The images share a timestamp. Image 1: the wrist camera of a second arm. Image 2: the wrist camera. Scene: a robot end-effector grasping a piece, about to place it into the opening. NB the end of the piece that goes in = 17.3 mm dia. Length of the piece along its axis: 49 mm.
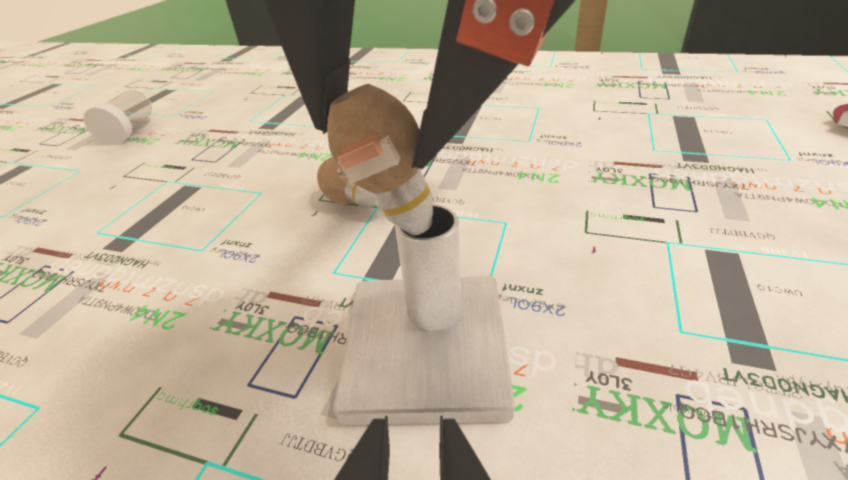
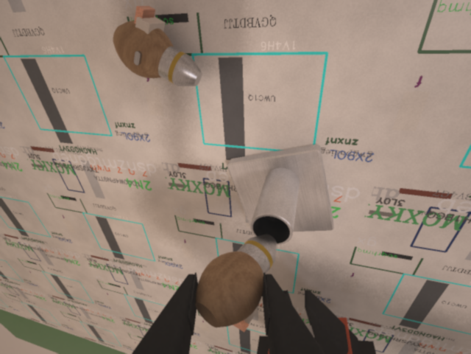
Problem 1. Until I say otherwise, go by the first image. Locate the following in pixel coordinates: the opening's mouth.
(426, 221)
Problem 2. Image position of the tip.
(420, 227)
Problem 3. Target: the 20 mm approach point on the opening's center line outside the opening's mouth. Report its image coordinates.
(422, 171)
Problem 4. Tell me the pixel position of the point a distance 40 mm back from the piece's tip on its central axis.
(364, 121)
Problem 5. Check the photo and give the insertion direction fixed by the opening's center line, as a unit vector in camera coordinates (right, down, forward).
[0.07, 0.78, 0.62]
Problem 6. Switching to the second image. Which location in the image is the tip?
(269, 240)
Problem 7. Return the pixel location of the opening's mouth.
(270, 230)
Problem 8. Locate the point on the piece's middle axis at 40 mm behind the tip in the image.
(220, 298)
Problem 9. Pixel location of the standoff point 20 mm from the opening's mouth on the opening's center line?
(263, 261)
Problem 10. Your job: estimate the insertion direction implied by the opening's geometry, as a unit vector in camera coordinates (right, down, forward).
[0.28, -0.54, 0.79]
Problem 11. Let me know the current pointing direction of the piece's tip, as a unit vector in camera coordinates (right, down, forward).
[0.61, -0.45, 0.65]
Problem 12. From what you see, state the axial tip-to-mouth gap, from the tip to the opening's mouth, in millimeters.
2 mm
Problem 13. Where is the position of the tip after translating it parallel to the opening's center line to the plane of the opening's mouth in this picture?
(270, 238)
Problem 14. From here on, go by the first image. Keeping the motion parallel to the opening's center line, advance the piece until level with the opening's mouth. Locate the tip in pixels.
(420, 231)
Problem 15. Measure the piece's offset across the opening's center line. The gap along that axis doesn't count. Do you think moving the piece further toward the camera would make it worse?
Yes
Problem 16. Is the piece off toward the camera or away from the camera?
toward the camera
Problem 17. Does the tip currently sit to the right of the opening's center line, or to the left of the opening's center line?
left
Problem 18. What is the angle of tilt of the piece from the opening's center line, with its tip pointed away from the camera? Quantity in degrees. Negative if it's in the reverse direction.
-9
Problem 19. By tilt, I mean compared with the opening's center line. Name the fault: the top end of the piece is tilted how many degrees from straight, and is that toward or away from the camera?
9 degrees away from the camera
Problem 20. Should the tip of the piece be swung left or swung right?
It should be swung left.
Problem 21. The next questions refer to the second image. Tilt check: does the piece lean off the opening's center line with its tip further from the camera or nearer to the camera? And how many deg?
nearer, 2 deg
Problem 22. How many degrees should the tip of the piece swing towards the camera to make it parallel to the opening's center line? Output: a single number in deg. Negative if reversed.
-2
